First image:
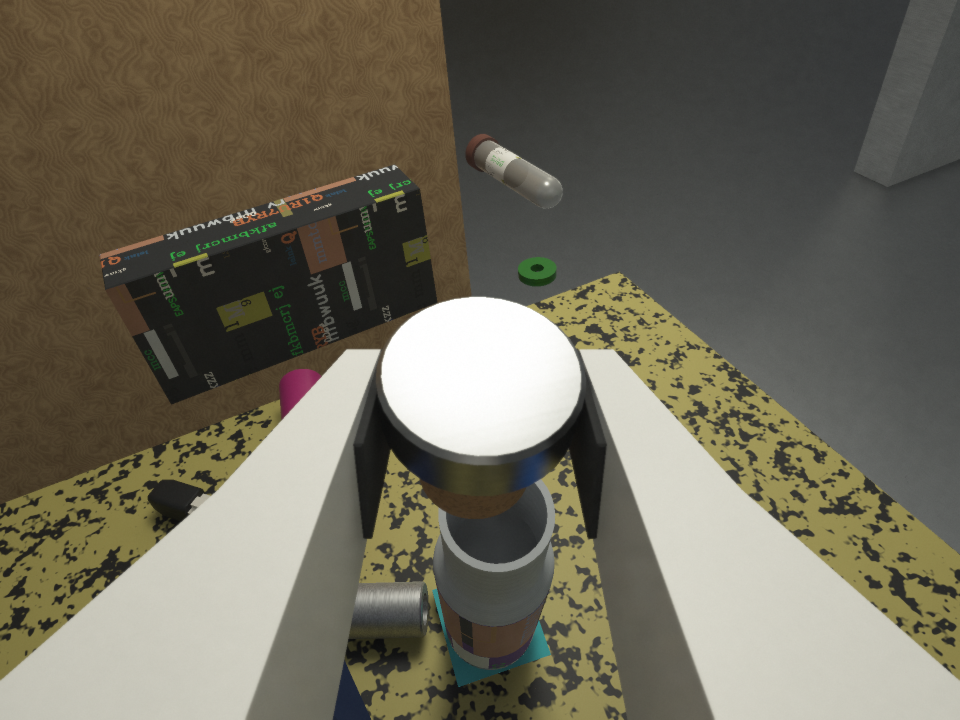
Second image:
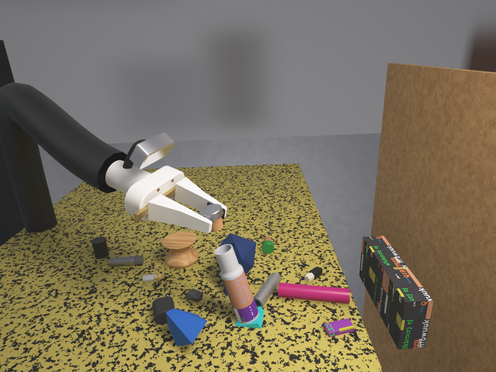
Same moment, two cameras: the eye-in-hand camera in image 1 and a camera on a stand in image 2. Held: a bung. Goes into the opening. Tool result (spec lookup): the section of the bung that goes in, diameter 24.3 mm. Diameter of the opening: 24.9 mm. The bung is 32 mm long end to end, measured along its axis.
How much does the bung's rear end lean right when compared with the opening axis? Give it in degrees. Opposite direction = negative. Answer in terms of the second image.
+2
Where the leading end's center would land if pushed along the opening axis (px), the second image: [223, 247]
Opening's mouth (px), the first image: [496, 512]
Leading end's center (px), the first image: [474, 467]
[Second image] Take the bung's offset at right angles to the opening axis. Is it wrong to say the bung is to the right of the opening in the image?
No
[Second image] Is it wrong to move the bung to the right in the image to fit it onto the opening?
Yes
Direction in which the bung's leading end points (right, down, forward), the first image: [-0.05, 0.62, 0.78]
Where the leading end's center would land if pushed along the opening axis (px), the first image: [475, 525]
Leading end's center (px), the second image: [216, 227]
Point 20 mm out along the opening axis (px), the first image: [498, 480]
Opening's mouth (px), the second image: [223, 249]
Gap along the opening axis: 34.2 mm
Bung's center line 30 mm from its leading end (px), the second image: [210, 210]
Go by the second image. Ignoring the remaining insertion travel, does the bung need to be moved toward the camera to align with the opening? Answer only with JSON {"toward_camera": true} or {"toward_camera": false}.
{"toward_camera": true}
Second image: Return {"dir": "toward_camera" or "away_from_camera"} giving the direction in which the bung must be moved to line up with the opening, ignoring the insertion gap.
{"dir": "toward_camera"}
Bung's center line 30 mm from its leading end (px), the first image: [481, 375]
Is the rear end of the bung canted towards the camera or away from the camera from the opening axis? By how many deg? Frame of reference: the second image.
Towards, 6 degrees
